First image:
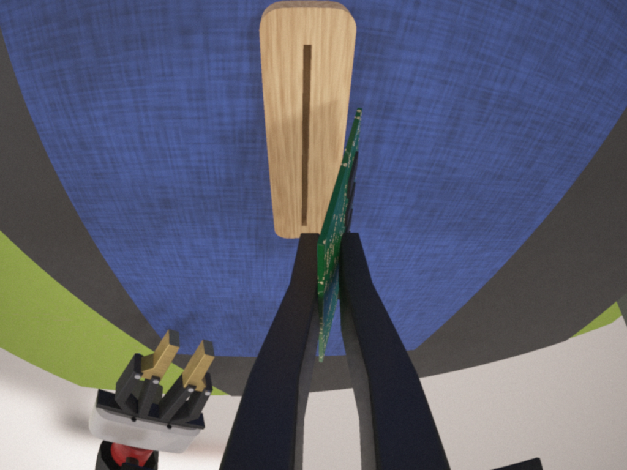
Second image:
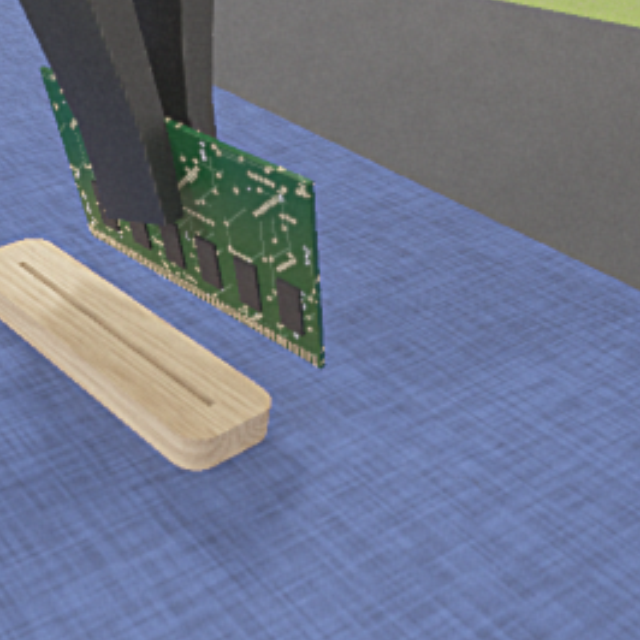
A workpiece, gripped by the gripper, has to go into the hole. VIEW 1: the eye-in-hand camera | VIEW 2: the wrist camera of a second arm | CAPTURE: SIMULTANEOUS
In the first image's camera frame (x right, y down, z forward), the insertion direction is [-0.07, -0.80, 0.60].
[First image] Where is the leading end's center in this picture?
[351, 202]
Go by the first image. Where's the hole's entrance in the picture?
[305, 153]
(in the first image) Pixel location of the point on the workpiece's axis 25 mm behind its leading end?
[339, 250]
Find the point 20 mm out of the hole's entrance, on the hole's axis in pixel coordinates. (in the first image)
[308, 188]
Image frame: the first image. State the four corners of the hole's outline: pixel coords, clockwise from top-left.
[303, 47], [311, 47], [307, 224], [301, 224]
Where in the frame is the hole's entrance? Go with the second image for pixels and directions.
[106, 325]
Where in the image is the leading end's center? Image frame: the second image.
[195, 293]
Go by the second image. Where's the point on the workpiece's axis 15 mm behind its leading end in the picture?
[187, 252]
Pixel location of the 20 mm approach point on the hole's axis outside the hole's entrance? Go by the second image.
[106, 264]
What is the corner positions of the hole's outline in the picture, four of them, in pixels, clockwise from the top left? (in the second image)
[19, 265], [26, 262], [214, 400], [206, 404]
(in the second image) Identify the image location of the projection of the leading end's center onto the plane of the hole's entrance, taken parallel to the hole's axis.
[193, 329]
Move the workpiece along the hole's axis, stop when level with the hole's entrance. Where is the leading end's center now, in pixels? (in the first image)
[347, 182]
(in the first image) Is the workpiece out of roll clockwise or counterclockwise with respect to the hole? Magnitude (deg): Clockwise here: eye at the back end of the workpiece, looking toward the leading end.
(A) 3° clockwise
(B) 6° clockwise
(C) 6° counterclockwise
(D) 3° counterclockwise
D
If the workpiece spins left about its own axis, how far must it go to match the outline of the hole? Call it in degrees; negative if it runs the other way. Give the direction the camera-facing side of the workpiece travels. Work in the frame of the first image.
-3
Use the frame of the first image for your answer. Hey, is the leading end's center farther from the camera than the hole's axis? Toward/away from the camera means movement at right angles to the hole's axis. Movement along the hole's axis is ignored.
yes
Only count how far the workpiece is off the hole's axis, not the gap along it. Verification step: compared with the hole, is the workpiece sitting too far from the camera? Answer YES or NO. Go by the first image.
YES
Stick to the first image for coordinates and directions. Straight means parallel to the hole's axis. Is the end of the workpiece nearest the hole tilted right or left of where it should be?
right
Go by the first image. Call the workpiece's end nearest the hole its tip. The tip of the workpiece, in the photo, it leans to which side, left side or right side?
right
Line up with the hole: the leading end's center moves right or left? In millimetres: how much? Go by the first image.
16 mm left
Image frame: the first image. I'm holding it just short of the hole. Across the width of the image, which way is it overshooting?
To the right.
